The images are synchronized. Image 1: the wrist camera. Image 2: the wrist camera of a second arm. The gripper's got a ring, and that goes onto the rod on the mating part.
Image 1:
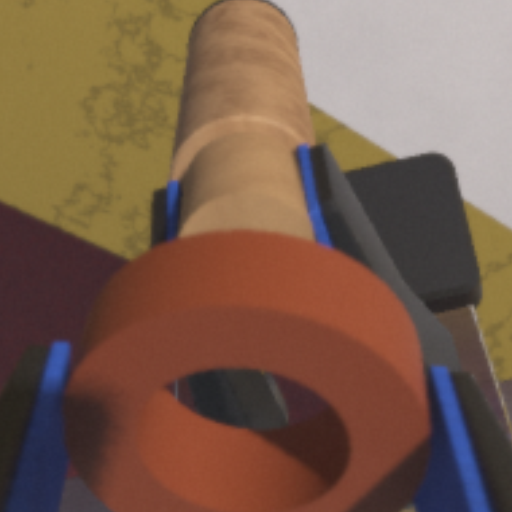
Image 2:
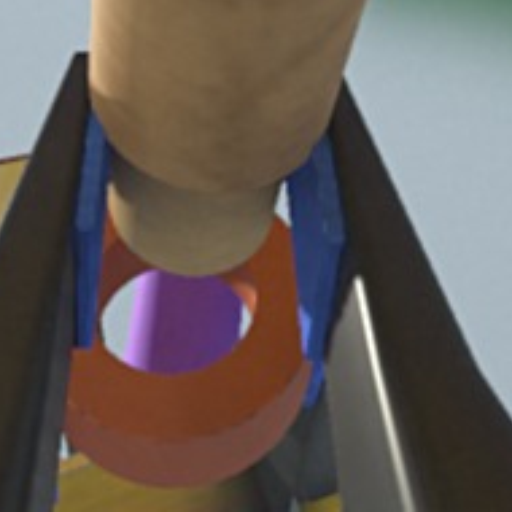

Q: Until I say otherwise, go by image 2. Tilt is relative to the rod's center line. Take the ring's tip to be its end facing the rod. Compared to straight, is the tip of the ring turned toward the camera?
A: No

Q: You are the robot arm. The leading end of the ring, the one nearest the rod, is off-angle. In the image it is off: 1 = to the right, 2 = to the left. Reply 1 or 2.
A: 2

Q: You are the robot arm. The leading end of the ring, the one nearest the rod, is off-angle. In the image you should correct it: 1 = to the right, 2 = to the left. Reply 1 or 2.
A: 1
